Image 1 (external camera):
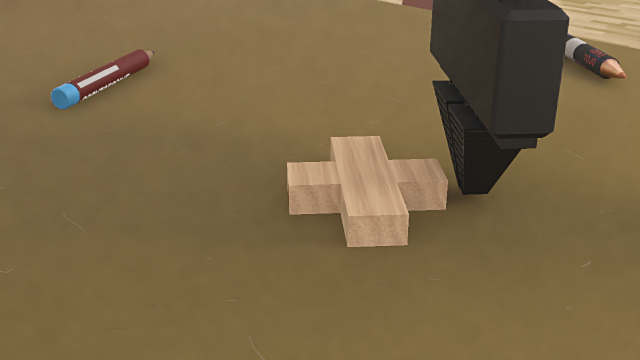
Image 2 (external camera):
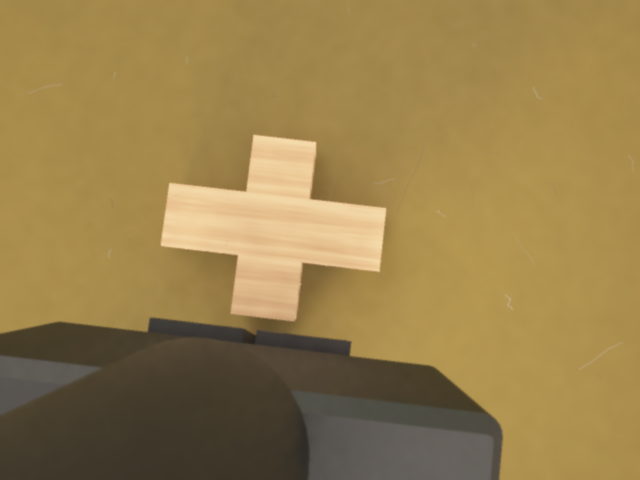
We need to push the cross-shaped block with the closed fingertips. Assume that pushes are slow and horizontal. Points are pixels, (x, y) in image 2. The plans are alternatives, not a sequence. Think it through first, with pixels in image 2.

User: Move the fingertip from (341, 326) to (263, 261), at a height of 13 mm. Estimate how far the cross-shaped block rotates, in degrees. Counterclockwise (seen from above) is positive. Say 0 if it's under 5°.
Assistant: Center of mass: (275, 228)
Looking along the push, its line passes 16 mm left of the center of mass.
Pushing on the left turns it clockwise.
Answer: -23

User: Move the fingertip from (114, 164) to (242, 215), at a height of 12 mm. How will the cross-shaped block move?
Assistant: Center of mass: (275, 228)
The line of the push goes through the center of mass.
That leaves almost no lever to turn it.
Answer: It slides along with almost no turn.

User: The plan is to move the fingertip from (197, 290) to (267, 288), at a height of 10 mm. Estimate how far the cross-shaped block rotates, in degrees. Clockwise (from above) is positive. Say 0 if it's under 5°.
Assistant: Center of mass: (275, 228)
Looking along the push, its line passes 29 mm right of the center of mass.
Pushing on the right turns it counterclockwise.
Answer: -23

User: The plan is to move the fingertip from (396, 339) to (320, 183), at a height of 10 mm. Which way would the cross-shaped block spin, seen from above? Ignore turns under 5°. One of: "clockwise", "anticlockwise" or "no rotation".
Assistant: Center of mass: (275, 228)
Looking along the push, its line passes 29 mm right of the center of mass.
Pushing on the right turns it counterclockwise.
Answer: anticlockwise
